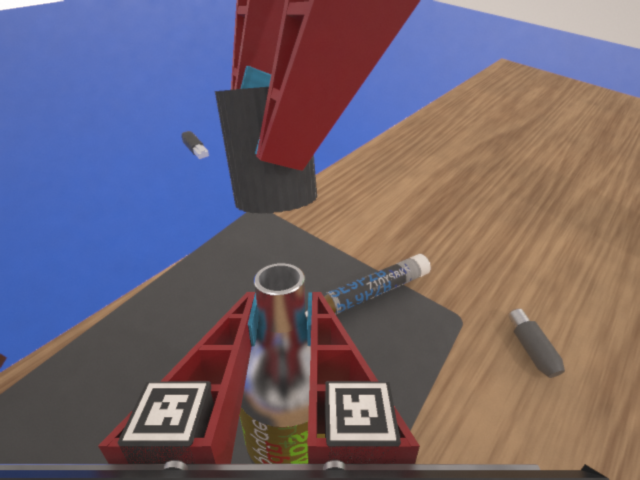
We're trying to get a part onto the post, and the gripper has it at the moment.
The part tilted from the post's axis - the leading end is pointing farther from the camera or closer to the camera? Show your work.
If it were straight, the part would be seen about 65° from end-on
It's seen about 74° from end-on
Its rear end leans 74 - 65 = 9° farther from the camera, so its leading end points closer to the camera
Answer: closer
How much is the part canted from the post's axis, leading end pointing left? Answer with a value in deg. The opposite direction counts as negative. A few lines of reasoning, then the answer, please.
Leading end at [276, 199]
20 mm back along its center line: [267, 127]
If it were straight, that would be at [271, 129]
The difference has a component of 4.3 px left
At about 3.86 px/mm, that's 4.3 / 3.86 = 1.1 mm
Its rear end leans asin(1.1 / 20) = 3° that way, so its leading end points right
Answer: -3
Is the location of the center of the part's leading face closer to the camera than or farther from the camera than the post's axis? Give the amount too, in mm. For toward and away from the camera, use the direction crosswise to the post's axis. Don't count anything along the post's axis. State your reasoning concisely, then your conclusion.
Leading end at [276, 199], post at [279, 277]
Gap along the axis ≈ 30.8 mm
Pushed straight on, it lands at [282, 284]
Its miss has a component of 6.7 px closer to the camera
Scale that way ≈ 1.84 px/mm
Offset = 6.7 / 1.84 = 3.6 mm
Answer: 3.6 mm closer
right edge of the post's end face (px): [304, 275]
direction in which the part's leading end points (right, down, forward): [0.08, 0.91, 0.40]
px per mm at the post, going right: 3.0
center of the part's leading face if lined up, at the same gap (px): [273, 194]
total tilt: 9°
